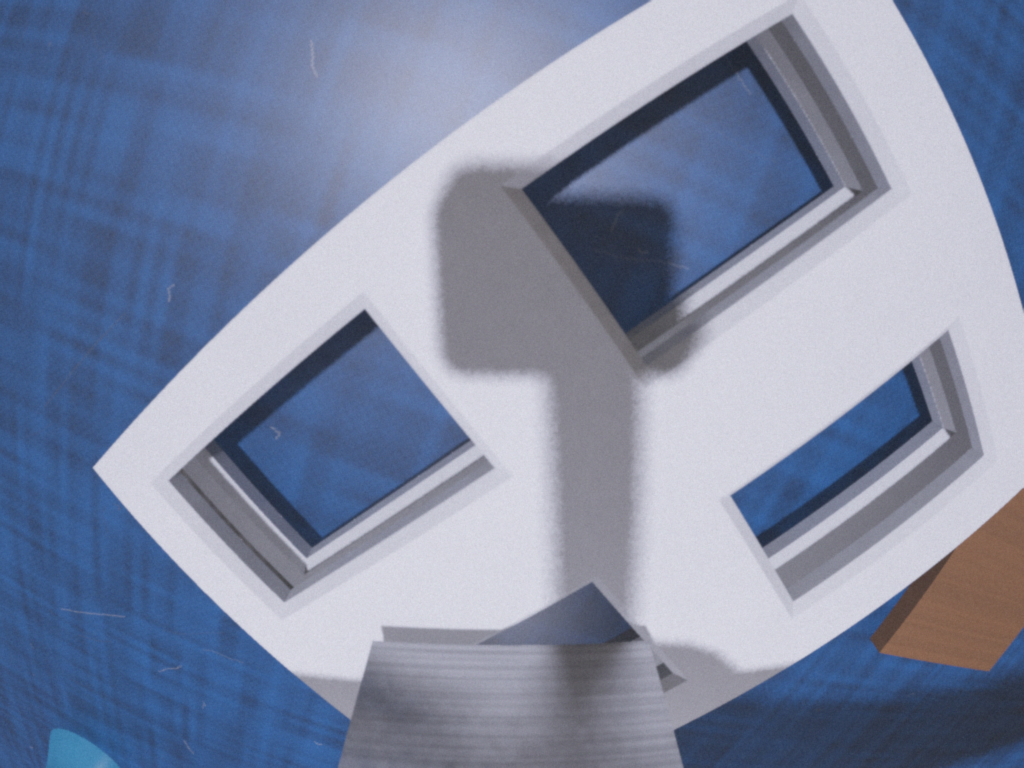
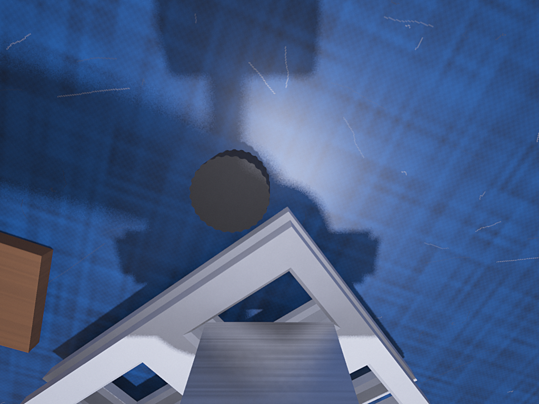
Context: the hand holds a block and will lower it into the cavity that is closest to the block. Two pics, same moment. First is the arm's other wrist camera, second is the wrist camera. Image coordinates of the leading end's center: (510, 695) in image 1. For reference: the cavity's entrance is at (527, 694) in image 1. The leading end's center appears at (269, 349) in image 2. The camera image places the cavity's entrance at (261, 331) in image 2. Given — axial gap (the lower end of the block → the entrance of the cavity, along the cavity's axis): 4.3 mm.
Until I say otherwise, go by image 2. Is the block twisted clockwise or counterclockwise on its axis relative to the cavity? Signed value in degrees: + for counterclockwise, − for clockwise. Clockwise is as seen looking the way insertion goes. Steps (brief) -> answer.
Across its leading end, its midline runs from (211, 349) to (327, 349)
Matched to the cavity, that would run from (224, 374) to (318, 322)
So it's rolled about 36° clockwise
Answer: -36
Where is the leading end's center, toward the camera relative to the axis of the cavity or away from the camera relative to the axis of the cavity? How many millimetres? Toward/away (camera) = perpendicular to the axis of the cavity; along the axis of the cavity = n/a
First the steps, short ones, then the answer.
Image 2: leading end at (269, 349), cavity at (261, 331)
Image 1: leading end at (510, 695), cavity at (527, 694)
Let g be the gap along the axis, d the offset away from image 2's camera, and s the offset to the right in image 2
s ≈ 3.4 mm
In image 2 it looks 6.2 mm out along the axis: 0.72 g + 0.7 d - 0.01 s = 6.2
In image 1 it looks 0.1 mm out along the axis: 0.75 g - 0.66 d - 0.04 s = 0.1
Solving: g = 4.3 mm, d = 4.5 mm
Answer: away, 4.5 mm
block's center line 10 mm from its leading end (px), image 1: (510, 736)
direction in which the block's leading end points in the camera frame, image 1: [0.00, -0.32, 0.95]
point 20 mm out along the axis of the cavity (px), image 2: (259, 380)
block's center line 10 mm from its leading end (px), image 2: (269, 373)
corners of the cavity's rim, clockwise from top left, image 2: (189, 336), (289, 273), (334, 327), (237, 380)
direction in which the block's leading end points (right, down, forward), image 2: [0.00, -0.32, 0.95]
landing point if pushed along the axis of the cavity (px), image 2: (269, 340)
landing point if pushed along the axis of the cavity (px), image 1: (510, 679)
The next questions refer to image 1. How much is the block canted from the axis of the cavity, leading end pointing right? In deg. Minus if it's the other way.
0
